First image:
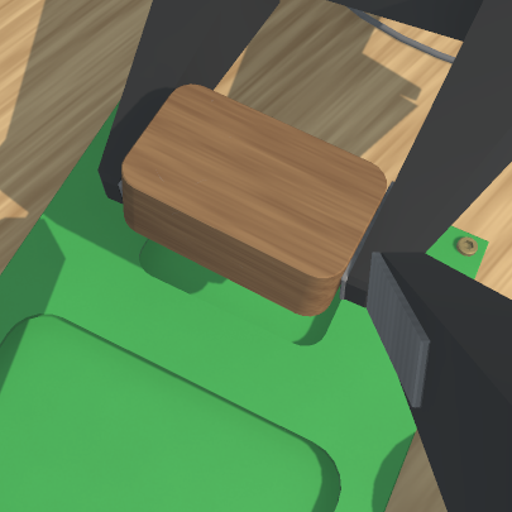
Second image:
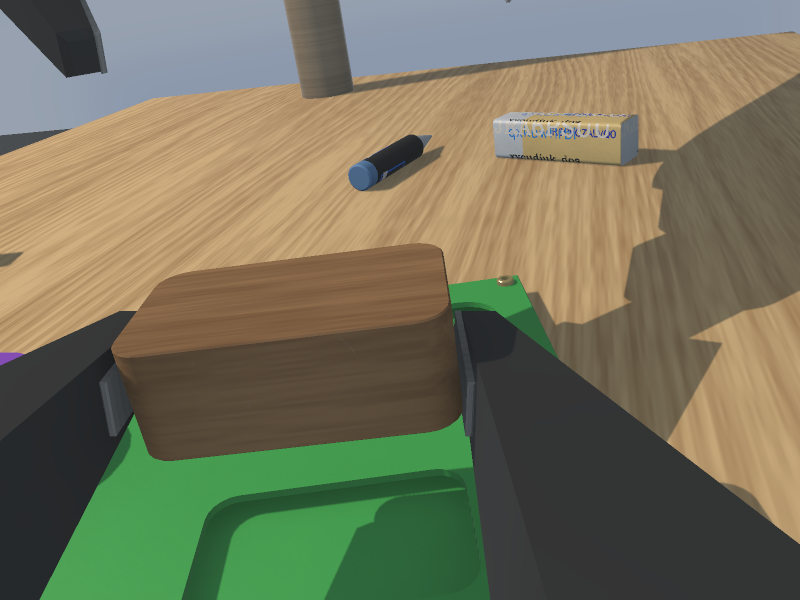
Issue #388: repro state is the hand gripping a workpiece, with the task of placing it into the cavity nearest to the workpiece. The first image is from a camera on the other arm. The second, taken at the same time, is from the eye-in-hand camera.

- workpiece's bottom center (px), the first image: [245, 220]
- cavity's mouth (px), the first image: [247, 260]
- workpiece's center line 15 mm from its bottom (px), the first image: [250, 189]
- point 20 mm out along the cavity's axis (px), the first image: [254, 226]
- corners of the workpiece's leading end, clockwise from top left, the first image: [180, 126], [375, 218], [318, 326], [114, 221]
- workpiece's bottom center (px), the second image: [310, 392]
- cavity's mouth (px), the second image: [332, 539]
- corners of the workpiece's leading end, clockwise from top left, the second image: [190, 363], [452, 332], [466, 429], [137, 465]
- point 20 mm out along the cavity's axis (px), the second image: [315, 463]
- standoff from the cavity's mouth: 32.6 mm
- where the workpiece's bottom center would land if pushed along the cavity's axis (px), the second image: [338, 517]
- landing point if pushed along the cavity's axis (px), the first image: [234, 275]
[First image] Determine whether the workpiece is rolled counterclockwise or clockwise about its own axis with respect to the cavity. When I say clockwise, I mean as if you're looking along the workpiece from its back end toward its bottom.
clockwise
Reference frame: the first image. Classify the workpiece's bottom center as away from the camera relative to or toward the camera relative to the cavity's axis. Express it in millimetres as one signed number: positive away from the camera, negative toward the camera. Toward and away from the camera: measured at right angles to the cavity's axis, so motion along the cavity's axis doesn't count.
-5.8
